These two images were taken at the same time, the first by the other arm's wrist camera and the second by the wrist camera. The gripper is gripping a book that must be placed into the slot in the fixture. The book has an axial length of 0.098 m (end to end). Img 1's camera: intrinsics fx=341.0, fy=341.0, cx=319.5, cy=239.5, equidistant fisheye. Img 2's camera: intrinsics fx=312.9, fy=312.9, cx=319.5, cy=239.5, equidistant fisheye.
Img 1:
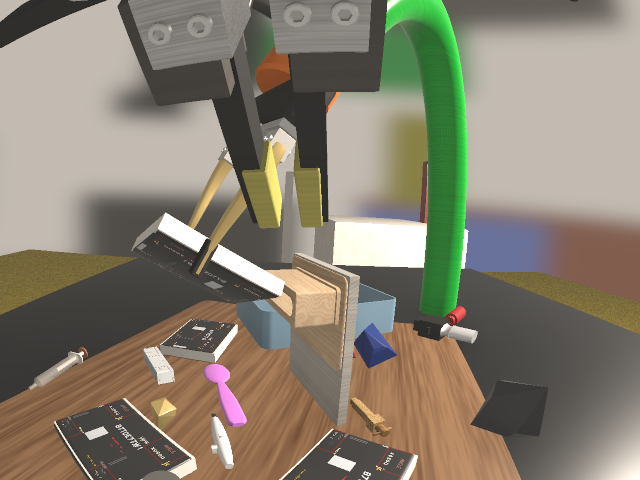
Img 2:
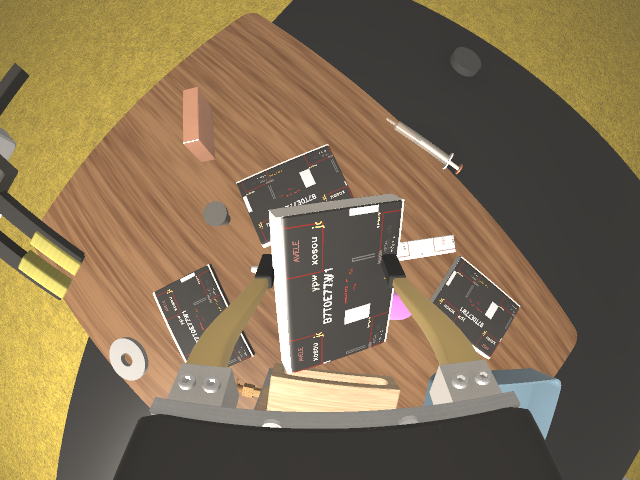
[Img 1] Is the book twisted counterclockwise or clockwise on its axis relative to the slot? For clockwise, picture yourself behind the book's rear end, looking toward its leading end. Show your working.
Across its leading end, its midline runs from (253, 300) to (257, 286)
Matched to the slot, that would run from (252, 300) to (259, 286)
So it's rolled about 24° counterclockwise
Answer: Counterclockwise

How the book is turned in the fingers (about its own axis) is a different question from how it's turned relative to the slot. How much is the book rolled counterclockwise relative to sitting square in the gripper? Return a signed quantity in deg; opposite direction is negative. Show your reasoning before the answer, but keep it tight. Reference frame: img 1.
Across its leading end, its midline runs from (253, 300) to (257, 286)
Square in the fingers, that would run from (252, 300) to (259, 286)
So it's rolled about 24° counterclockwise
Answer: 24

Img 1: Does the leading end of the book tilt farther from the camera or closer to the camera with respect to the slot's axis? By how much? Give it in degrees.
Farther, 18 degrees

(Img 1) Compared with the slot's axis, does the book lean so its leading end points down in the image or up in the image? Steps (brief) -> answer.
Leading end at (255, 293)
50 mm back along its center line: (202, 265)
If it were straight, that would be at (193, 295)
The difference has a component of 28.7 px up in the image
At about 1.34 px/mm, that's 28.7 / 1.34 = 21.4 mm
Its rear end leans asin(21.4 / 50) = 25° that way, so its leading end points down in the image
Answer: Down

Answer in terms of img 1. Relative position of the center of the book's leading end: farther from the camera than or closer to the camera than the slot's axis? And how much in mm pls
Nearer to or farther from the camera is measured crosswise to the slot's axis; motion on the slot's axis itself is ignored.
Closer, 3.9 mm

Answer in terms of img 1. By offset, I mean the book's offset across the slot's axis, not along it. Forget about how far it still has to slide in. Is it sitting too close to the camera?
Yes
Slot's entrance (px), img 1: (277, 295)
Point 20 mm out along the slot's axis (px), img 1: (253, 297)
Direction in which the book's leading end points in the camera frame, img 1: [0.69, 0.47, 0.55]
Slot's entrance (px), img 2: (336, 377)
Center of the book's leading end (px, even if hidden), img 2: (336, 351)
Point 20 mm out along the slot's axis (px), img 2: (340, 349)
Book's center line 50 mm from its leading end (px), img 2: (339, 287)
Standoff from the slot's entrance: 19.0 mm
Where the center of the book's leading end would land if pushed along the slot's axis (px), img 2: (332, 378)
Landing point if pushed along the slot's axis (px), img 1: (278, 292)

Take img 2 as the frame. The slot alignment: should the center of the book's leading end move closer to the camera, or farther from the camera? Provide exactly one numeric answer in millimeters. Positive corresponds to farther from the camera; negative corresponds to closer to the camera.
4.1
